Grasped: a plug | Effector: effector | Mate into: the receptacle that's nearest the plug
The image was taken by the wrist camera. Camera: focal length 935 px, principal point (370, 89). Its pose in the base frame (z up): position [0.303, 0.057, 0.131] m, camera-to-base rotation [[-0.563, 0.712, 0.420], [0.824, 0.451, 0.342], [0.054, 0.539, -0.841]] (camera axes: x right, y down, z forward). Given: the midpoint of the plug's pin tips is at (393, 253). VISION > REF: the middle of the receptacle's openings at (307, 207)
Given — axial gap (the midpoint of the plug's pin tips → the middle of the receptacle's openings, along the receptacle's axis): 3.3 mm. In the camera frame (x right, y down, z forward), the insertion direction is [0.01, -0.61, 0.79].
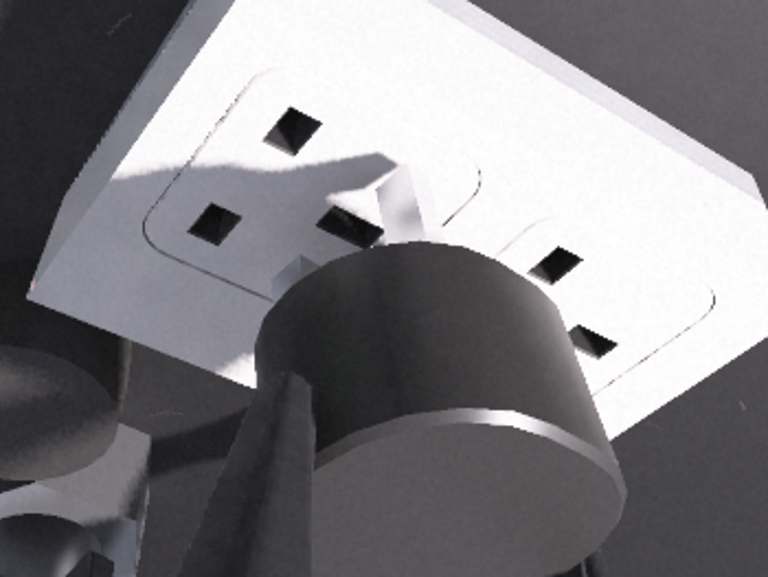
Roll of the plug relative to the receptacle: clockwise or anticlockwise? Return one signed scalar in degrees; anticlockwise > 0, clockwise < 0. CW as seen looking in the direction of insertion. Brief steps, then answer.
Across its leading end, its midline runs from (328, 306) to (462, 196)
Matched to the receptacle, that would run from (340, 312) to (450, 190)
So it's rolled about 10° clockwise
=> -10

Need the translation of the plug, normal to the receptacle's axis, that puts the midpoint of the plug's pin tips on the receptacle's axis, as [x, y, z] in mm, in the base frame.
[2.0, -13.8, -0.2]

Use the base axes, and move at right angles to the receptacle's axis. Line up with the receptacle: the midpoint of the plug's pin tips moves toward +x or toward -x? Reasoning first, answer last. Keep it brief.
Move to the right ≈ -12.8 mm, along [-0.53, 0.84, 0.06]
Move further from the camera ≈ -5.7 mm, along [0.84, 0.54, -0.09]
x: -12.8 × -0.53 + -5.7 × 0.84 = 2.0 mm
=> +x

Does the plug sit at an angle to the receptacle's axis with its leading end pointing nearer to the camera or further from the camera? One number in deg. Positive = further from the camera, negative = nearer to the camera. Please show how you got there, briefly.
If it were straight, the plug would be seen about 48° from end-on
It's seen about 47° from end-on
Its rear end leans 48 - 47 = 1° nearer to the camera, so its leading end points further from the camera
=> 1

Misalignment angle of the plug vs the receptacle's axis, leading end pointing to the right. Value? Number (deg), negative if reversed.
-8

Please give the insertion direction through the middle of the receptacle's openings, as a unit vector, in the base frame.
[-0.11, 0.00, -0.99]

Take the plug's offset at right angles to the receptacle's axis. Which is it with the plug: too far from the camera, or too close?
Too far from the camera, 5.7 mm.

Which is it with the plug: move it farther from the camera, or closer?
Move it closer to the camera, 5.7 mm.

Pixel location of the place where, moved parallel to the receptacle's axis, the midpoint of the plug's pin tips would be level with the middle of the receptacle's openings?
(392, 237)

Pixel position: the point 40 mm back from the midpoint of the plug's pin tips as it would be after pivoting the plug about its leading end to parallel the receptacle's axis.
(397, 517)
